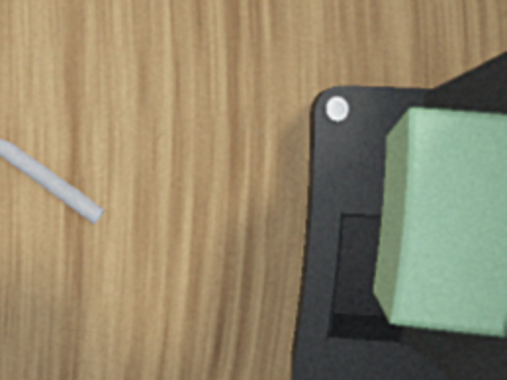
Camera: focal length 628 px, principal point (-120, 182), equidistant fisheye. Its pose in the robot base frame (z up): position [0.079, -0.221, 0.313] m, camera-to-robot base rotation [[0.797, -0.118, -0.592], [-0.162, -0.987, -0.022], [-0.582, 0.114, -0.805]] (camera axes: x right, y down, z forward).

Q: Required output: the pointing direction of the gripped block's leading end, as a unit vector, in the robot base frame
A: [0.06, -0.16, -0.99]

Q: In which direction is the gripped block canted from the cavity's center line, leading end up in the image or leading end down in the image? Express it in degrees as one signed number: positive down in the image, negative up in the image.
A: 8

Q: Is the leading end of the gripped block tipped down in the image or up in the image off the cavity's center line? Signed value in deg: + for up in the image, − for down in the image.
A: -8

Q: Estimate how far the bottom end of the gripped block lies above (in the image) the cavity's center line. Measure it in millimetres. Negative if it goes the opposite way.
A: 21.0

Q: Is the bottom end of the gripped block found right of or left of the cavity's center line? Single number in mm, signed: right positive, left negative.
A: 2.9

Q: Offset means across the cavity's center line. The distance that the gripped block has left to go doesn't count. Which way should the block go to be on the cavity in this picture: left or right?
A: left

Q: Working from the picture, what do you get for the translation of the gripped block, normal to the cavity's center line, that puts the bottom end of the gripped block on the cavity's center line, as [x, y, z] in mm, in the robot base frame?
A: [-7.0, -20.0, 0.0]

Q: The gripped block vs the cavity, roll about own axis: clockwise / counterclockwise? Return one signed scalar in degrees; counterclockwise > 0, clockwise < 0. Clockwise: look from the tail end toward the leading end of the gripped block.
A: -2

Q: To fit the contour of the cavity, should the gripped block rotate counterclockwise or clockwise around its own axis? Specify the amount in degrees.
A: counterclockwise, 2°
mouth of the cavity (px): (374, 282)
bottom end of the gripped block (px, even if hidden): (425, 217)
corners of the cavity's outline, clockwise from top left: (344, 217), (417, 221), (400, 344), (330, 339)
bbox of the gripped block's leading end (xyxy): [377, 141, 467, 295]
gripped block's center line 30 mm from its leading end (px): (454, 220)
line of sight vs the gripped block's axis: 9°
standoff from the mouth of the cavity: 30.8 mm
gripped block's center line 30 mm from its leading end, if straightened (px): (466, 252)
